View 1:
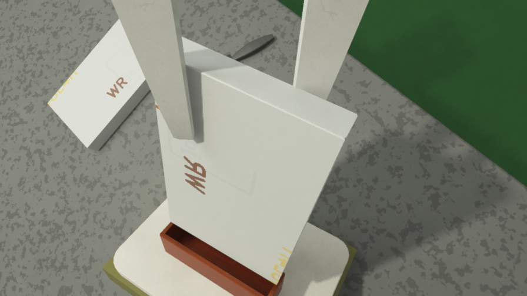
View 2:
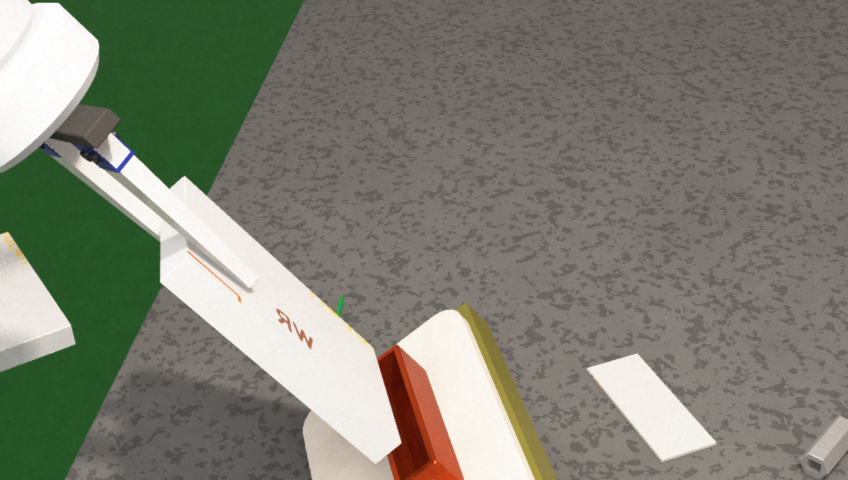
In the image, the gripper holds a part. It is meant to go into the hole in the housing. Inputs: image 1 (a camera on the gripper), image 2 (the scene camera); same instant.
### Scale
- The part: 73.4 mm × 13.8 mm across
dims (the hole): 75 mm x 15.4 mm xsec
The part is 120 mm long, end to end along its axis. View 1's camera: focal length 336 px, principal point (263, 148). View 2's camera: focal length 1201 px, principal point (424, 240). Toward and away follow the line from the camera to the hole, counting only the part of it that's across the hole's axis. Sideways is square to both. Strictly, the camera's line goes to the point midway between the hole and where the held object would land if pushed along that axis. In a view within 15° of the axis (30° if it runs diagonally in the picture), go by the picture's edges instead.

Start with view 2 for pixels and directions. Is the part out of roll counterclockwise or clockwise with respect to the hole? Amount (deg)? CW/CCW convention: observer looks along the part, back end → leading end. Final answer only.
Counterclockwise, 2 deg
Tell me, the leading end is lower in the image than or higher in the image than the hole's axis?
Lower
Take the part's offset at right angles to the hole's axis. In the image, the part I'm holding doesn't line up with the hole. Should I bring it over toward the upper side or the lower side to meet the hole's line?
upper
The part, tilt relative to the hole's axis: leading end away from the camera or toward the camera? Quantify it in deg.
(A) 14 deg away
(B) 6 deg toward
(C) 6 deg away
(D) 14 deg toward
B
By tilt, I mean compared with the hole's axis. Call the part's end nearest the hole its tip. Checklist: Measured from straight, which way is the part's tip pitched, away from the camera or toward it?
The tip is pitched 6° toward the camera.
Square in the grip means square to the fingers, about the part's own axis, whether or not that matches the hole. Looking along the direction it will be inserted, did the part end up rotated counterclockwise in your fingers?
No
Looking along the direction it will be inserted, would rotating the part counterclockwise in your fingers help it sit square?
Yes
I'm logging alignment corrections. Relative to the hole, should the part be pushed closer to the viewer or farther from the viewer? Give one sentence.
It should be pushed closer to the viewer.
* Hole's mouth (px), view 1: (220, 253)
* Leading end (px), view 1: (227, 242)
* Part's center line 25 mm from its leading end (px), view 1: (230, 221)
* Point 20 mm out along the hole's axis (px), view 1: (218, 237)
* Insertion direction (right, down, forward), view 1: [-0.05, 0.69, 0.73]
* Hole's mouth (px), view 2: (396, 412)
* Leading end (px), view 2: (375, 402)
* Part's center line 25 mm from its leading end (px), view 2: (336, 368)
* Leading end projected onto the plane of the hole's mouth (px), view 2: (387, 414)
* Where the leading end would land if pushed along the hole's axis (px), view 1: (227, 249)
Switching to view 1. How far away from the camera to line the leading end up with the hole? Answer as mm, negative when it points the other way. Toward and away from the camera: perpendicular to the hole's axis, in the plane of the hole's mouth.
-2
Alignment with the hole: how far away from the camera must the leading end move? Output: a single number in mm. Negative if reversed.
-2
